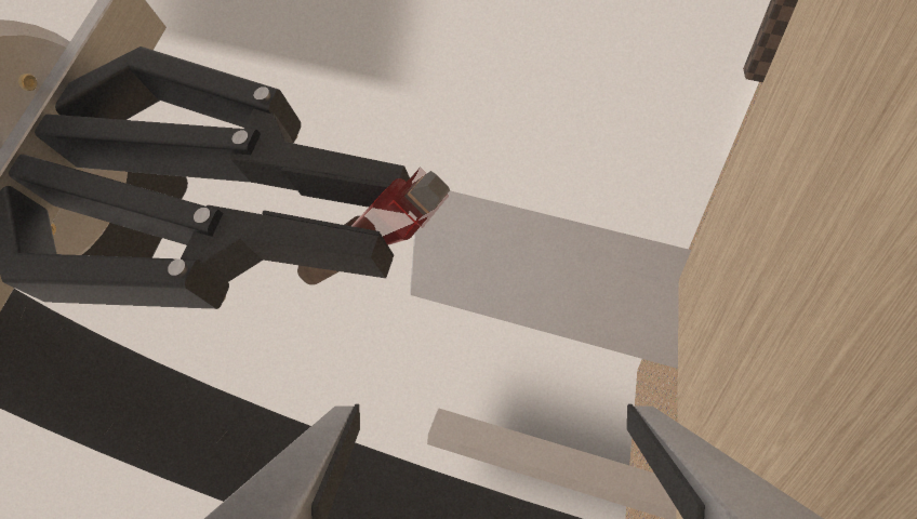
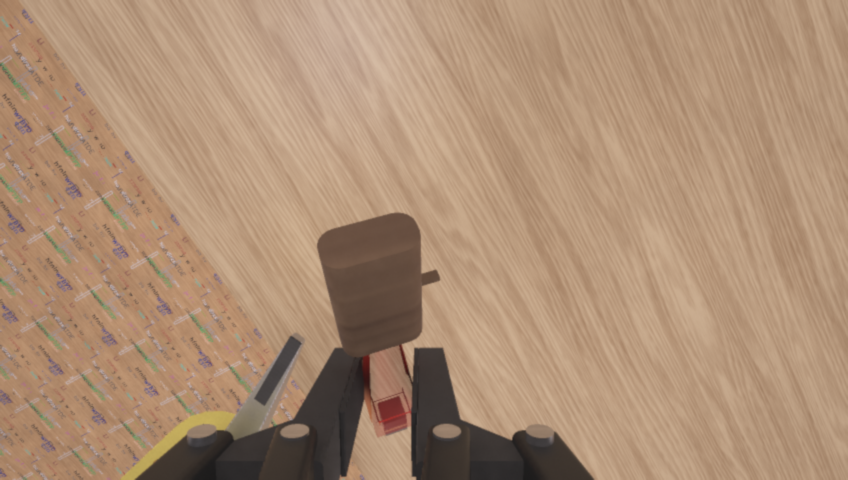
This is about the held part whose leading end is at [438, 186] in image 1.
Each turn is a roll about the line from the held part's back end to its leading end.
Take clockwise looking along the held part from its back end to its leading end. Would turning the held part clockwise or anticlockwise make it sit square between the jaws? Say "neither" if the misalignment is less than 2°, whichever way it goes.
clockwise

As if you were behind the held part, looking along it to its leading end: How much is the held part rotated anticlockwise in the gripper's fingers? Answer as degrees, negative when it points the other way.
19
